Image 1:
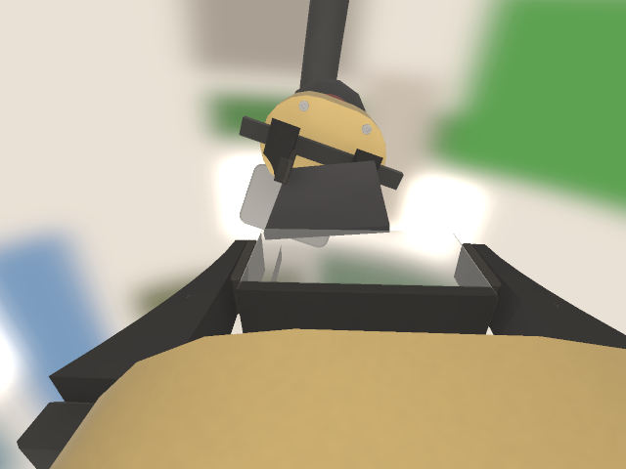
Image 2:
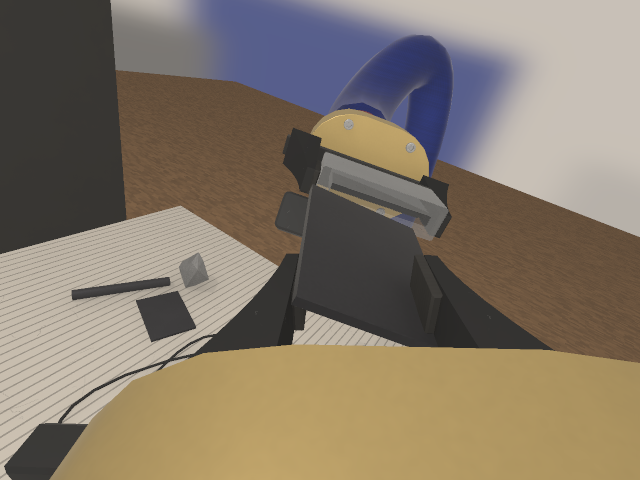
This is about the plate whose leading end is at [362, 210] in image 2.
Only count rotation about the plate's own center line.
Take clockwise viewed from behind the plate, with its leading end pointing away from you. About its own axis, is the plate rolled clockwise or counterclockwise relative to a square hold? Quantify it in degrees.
clockwise, 25°

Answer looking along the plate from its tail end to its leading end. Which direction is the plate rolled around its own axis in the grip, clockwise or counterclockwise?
clockwise

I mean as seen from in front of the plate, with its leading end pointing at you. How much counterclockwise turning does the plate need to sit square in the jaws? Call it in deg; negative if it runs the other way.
-25
